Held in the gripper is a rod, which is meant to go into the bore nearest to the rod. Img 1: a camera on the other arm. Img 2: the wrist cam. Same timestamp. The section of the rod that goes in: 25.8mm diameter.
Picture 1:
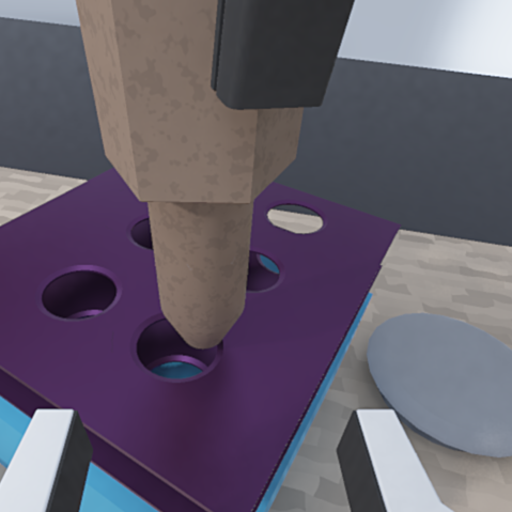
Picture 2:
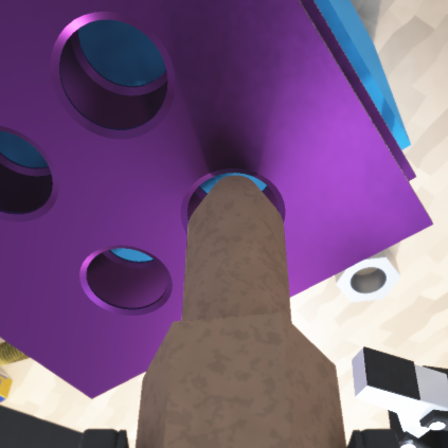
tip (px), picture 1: (203, 332)
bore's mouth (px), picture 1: (177, 343)
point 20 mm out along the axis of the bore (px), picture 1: (177, 300)
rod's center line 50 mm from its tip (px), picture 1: (200, 202)
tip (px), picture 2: (235, 195)
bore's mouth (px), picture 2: (232, 215)
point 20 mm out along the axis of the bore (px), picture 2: (231, 258)
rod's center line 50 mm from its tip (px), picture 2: (236, 331)
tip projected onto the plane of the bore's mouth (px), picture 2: (235, 189)
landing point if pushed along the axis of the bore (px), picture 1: (202, 338)
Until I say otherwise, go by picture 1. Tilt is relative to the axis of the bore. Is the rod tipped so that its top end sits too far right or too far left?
left
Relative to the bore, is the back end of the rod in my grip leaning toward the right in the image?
No
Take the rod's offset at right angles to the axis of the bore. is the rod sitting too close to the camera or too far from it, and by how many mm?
too far from the camera, 2.6 mm
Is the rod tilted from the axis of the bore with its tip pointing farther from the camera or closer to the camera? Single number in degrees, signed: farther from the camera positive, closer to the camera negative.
2
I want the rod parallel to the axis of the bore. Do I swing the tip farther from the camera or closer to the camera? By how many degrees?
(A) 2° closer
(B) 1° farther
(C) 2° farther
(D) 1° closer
A
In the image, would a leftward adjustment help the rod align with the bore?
Yes
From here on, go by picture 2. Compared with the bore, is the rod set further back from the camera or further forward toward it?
Further forward
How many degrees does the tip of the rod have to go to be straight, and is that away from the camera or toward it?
4°, away from the camera
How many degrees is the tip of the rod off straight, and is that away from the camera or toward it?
4°, toward the camera
